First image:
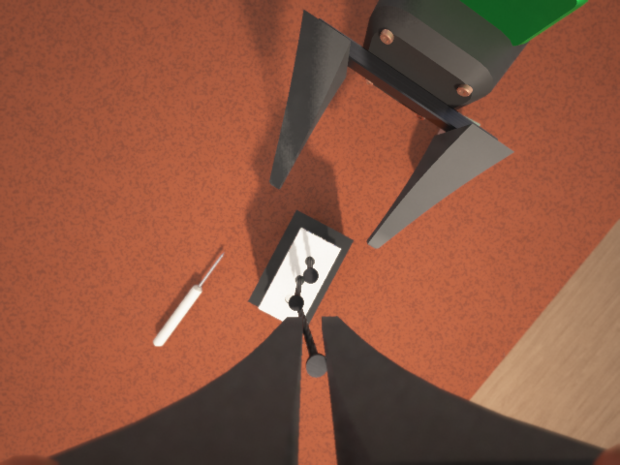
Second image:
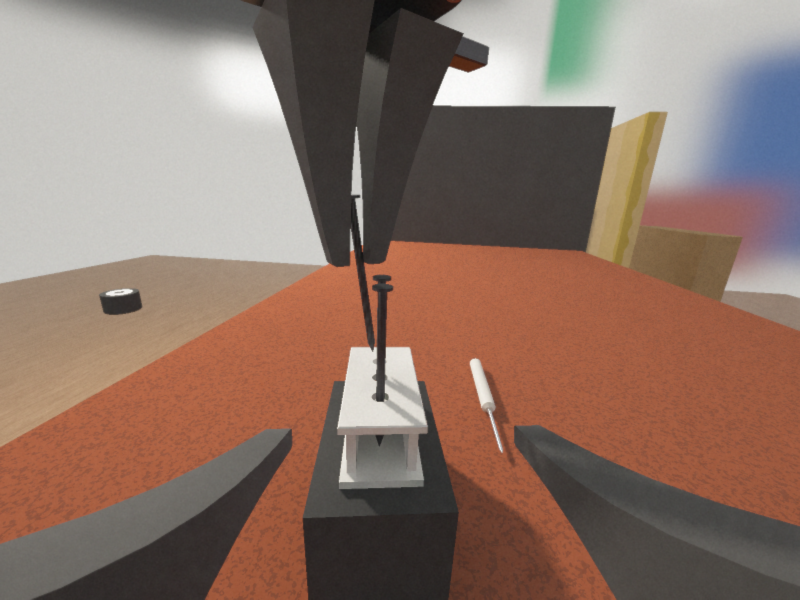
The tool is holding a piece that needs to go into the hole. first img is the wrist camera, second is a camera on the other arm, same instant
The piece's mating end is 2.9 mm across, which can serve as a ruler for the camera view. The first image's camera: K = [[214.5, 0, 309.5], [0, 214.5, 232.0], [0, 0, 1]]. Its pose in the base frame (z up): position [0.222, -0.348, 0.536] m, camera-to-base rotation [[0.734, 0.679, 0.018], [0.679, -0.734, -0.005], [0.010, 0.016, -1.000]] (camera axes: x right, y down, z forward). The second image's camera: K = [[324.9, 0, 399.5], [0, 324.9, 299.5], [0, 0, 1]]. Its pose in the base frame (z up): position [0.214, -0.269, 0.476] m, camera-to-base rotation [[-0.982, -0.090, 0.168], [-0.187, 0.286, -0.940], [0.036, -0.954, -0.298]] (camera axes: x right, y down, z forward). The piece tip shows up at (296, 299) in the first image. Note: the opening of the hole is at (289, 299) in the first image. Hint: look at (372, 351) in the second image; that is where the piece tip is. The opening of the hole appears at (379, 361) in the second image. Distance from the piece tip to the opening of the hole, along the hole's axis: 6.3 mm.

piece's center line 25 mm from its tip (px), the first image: (302, 317)
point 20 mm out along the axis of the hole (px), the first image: (286, 312)
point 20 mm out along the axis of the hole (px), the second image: (380, 315)
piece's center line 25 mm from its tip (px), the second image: (364, 292)
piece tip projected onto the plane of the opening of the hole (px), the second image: (372, 366)
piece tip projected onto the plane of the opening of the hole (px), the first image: (297, 295)
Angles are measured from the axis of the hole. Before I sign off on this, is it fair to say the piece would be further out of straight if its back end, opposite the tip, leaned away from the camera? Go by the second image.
No
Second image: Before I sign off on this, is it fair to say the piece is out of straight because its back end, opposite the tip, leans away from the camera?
No
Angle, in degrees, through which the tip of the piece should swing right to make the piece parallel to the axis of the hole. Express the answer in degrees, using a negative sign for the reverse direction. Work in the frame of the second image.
-8
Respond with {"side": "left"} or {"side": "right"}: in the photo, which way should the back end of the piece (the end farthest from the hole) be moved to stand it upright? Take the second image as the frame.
{"side": "right"}
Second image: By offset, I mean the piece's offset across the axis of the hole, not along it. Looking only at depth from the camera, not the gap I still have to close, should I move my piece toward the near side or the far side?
Toward the far side.
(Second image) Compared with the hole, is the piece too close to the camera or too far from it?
Too close
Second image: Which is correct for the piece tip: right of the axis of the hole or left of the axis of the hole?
left
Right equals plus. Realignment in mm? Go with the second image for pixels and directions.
3 mm
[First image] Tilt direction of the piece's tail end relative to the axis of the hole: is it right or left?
right
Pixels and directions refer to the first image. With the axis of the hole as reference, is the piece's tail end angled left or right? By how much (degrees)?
9 degrees right
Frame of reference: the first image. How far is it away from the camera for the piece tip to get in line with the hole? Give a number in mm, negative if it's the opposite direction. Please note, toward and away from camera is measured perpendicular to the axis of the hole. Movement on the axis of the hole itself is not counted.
3
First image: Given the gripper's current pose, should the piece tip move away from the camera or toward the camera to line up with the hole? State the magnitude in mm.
3 mm away
